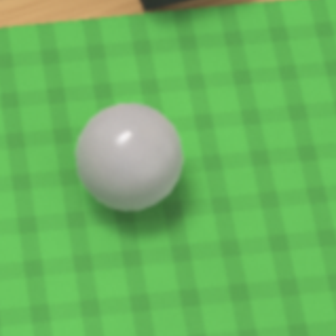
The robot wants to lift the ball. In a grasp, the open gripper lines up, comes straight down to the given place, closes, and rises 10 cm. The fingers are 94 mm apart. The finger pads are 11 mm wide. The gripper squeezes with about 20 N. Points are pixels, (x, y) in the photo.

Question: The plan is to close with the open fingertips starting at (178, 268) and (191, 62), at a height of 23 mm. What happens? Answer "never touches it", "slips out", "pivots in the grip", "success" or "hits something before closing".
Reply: slips out
